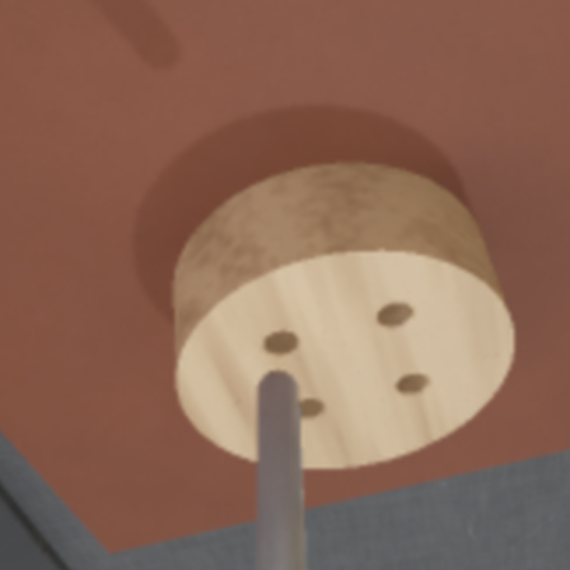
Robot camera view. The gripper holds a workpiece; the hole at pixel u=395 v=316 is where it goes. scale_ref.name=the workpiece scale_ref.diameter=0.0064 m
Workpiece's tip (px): (277, 375)
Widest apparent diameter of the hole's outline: 36 px
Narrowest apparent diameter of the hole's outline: 24 px
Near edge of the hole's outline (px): (394, 304)
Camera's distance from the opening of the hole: 17.0 cm
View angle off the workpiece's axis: 49 degrees
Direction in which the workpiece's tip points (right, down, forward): [-0.02, -0.75, 0.66]
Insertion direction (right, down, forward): [-0.11, -0.76, 0.64]
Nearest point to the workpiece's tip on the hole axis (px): (420, 417)
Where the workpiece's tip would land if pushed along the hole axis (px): (263, 269)
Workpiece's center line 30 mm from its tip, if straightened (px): (300, 550)
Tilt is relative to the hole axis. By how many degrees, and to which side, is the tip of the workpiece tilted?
4° to the right
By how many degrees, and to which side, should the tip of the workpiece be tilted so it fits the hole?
4° to the left
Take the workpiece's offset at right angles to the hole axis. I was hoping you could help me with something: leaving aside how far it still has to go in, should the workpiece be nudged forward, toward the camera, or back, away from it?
back
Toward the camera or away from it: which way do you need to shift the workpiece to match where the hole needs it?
Away
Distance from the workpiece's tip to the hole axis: 27.7 mm
